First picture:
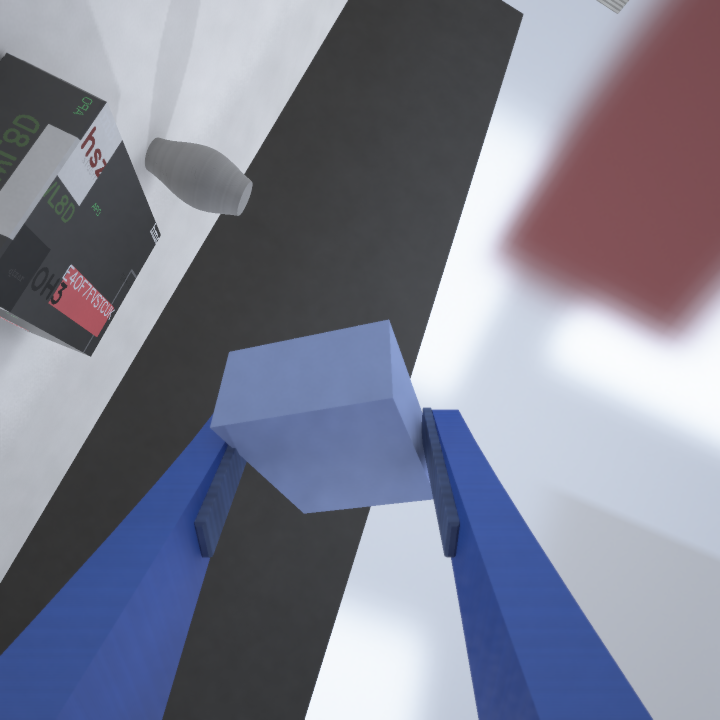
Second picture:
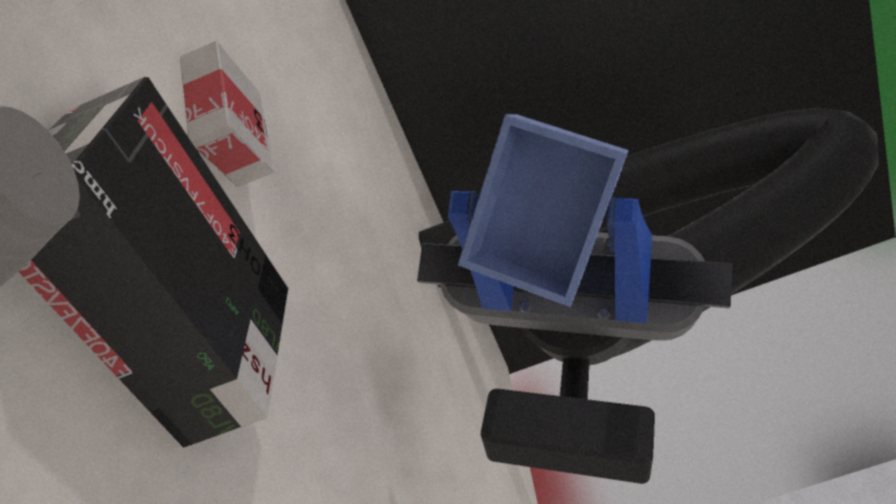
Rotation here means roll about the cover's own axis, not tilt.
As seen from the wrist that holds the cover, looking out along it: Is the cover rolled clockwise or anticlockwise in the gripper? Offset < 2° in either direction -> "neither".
Anticlockwise
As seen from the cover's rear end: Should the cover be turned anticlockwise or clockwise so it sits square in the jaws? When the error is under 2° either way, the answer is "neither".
Clockwise
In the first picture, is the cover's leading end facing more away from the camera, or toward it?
Away
